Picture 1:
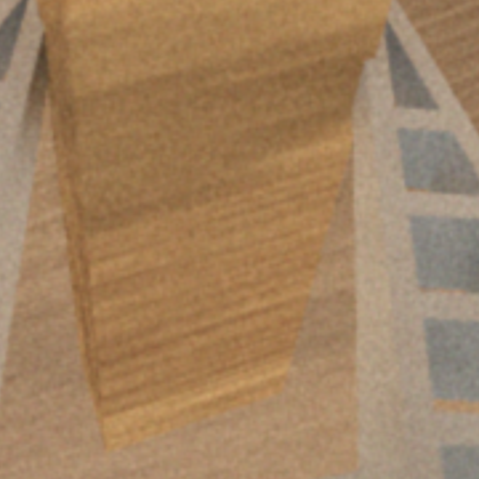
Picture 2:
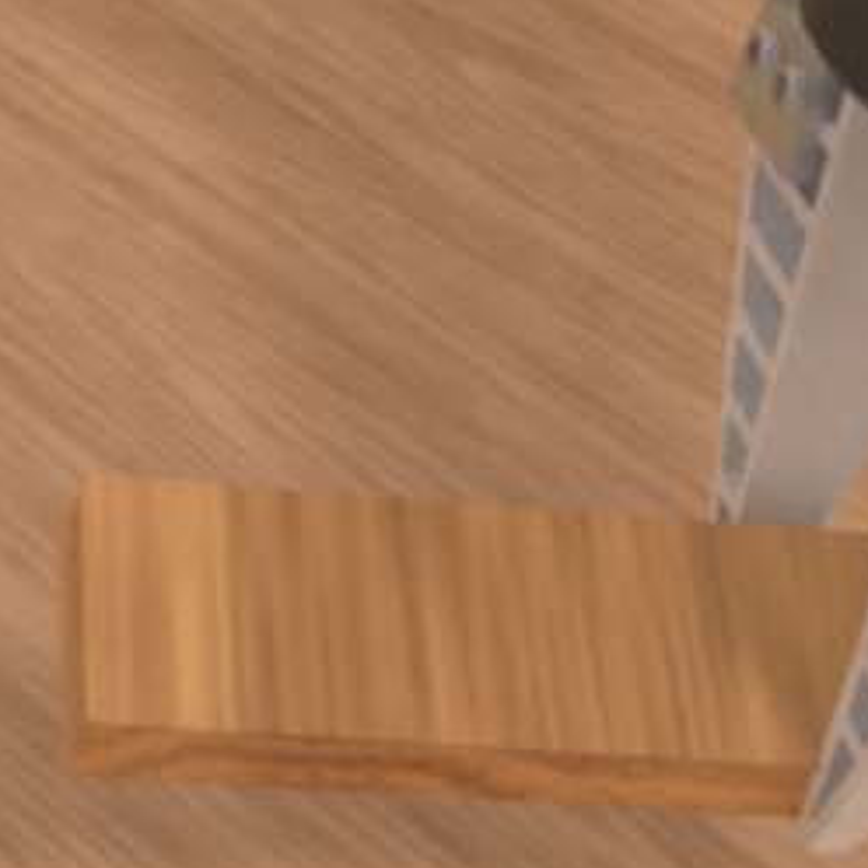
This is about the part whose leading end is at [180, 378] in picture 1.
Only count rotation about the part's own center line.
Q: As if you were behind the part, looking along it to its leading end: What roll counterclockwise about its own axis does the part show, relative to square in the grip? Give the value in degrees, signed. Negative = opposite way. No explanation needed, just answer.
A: 22
